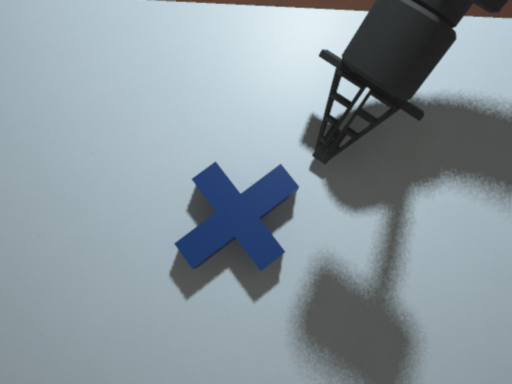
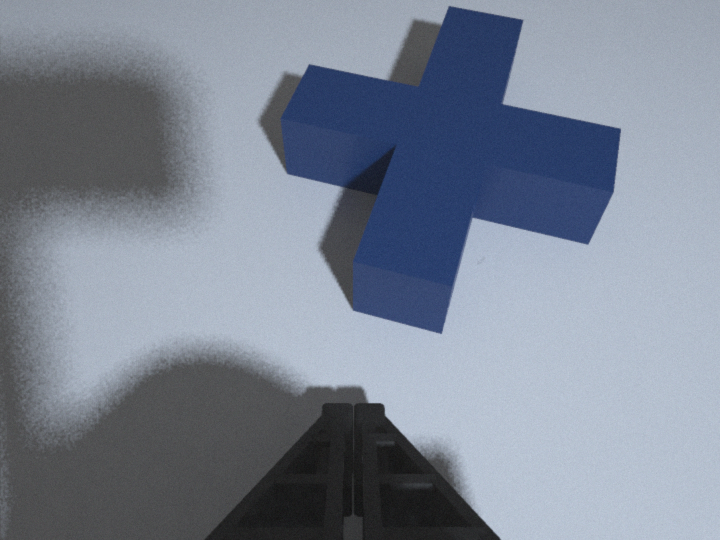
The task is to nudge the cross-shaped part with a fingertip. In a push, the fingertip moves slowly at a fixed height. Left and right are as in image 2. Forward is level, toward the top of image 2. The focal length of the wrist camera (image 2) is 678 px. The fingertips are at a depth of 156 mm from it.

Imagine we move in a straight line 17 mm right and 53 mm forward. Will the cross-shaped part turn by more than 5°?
No.

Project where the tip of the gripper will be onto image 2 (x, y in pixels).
(418, 234)

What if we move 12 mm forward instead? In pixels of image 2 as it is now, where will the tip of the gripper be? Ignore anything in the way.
(353, 368)

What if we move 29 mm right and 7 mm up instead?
(483, 404)

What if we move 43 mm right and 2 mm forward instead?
(536, 407)
